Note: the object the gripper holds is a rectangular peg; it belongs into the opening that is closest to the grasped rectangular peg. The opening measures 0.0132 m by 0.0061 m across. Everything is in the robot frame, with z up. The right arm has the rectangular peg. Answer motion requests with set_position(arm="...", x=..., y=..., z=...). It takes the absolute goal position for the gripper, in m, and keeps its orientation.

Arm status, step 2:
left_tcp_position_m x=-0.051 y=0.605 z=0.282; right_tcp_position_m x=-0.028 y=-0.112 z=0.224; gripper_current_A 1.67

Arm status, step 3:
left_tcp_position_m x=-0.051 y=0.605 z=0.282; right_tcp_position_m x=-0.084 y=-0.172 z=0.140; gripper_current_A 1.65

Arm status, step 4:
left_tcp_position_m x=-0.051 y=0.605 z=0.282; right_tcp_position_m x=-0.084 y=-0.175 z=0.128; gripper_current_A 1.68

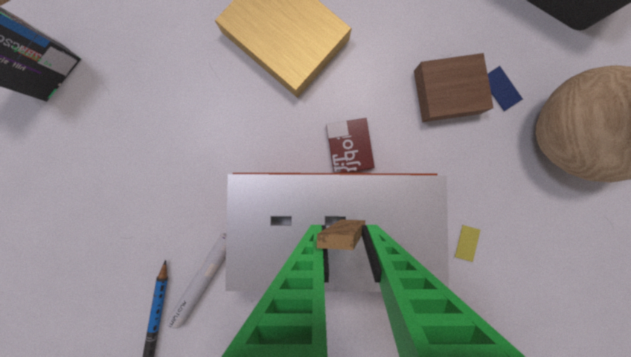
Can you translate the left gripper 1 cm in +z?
set_position(arm="left", x=-0.051, y=0.605, z=0.292)
